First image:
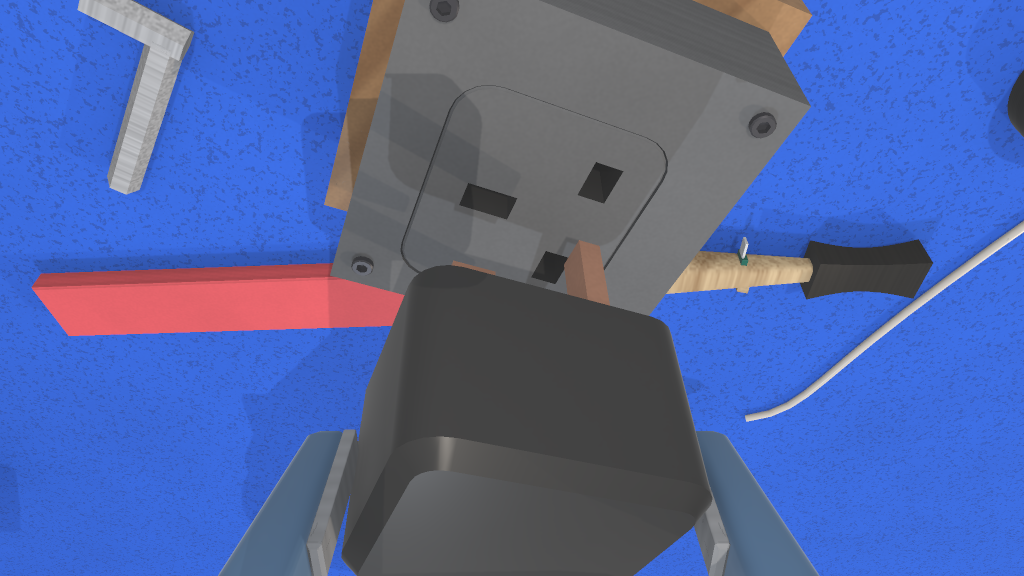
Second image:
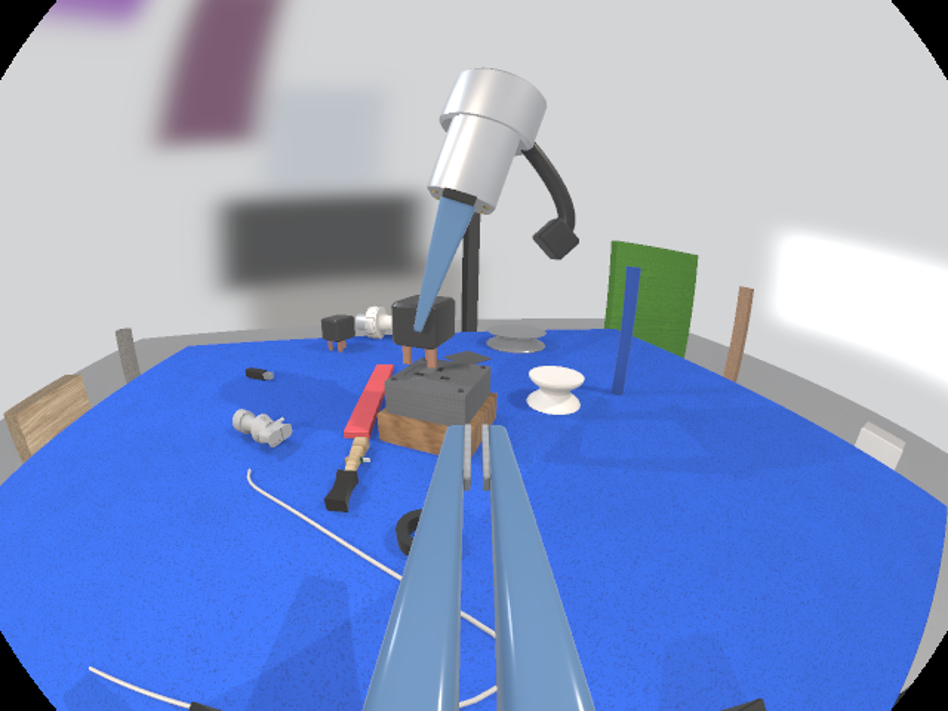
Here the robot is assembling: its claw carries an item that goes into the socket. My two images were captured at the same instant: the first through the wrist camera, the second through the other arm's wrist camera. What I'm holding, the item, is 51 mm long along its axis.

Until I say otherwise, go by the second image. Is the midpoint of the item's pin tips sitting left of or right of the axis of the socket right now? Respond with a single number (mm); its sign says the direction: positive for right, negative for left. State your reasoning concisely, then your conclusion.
Leading end at [425, 361], socket at [437, 372]
Gap along the axis ≈ 7.9 mm
Pushed straight in, it lands at [425, 370]
Its miss has a component of 11.6 px left
Scale that way ≈ 1.22 px/mm
Offset = 11.6 / 1.22 = 9.5 mm
So: -9.5
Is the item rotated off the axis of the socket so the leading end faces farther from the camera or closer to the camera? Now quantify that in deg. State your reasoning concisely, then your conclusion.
If it were straight, the item would be seen about 71° from end-on
It's seen about 69° from end-on
Its tail end leans 71 - 69 = 2° closer to the camera, so its leading end points farther from the camera
So: Farther, 2 degrees
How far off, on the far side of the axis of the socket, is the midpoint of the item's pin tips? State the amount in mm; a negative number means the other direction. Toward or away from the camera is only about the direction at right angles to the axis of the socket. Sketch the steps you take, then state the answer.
The second image: leading end at [425, 361], socket at [437, 372]
The first image: leading end at [509, 281], socket at [526, 213]
Let g be the gap along the axis, d the offset away from the second image's camera, and s the offset to the right in the second image
s ≈ -9.5 mm
In the second image it looks 8.7 mm out along the axis: 0.94 g + 0.35 d + 0.01 s = 8.7
In the first image it looks -3.4 mm across the axis (right is positive): -1.0 d - 0.06 s = -3.4
Solving: g = 7.9 mm, d = 4.0 mm
So: 4.0
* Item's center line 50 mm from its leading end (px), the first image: [518, 543]
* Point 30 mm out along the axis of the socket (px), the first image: [527, 338]
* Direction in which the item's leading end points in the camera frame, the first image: [-0.03, -0.71, 0.70]
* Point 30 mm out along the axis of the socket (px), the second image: [436, 336]
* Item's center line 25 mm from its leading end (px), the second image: [424, 332]
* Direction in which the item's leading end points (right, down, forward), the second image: [-0.03, 0.94, 0.34]
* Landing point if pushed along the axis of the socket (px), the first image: [509, 253]
